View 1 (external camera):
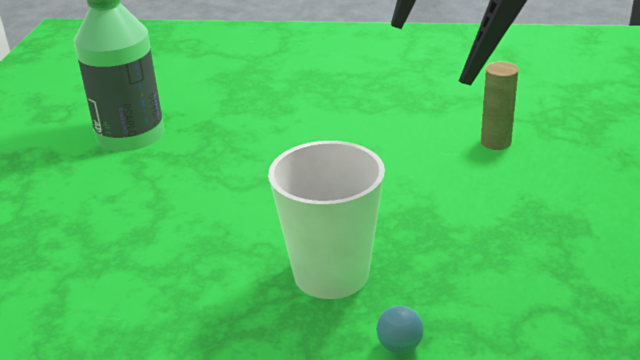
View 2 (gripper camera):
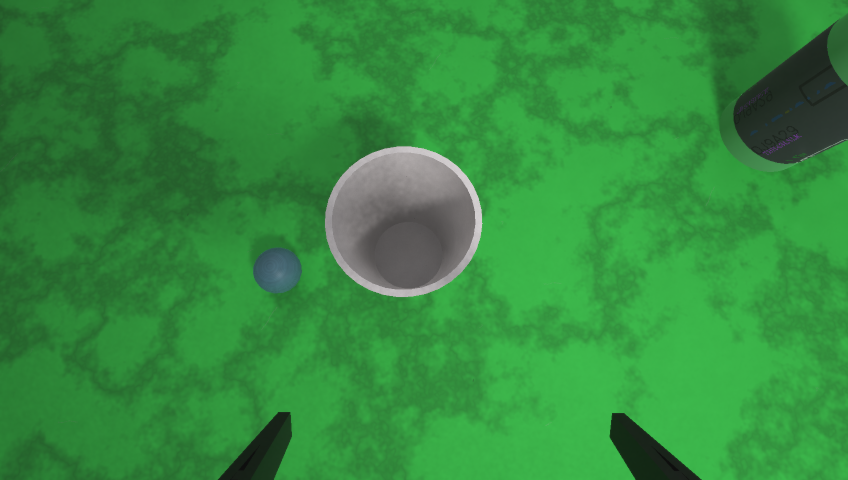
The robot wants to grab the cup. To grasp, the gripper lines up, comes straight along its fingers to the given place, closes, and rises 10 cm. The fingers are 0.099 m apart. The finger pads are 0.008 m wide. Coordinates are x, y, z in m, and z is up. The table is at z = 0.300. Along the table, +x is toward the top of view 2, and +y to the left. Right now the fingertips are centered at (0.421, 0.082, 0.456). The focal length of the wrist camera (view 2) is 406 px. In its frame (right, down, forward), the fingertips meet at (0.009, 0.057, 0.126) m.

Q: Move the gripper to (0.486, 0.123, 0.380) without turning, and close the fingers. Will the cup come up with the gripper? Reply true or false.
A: false

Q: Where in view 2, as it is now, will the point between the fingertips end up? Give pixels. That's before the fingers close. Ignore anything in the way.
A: (362, 264)

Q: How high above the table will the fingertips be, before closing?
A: 0.080 m

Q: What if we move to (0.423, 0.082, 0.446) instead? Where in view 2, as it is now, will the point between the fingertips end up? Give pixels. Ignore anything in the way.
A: (449, 413)

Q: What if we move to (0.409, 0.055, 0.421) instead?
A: (517, 440)
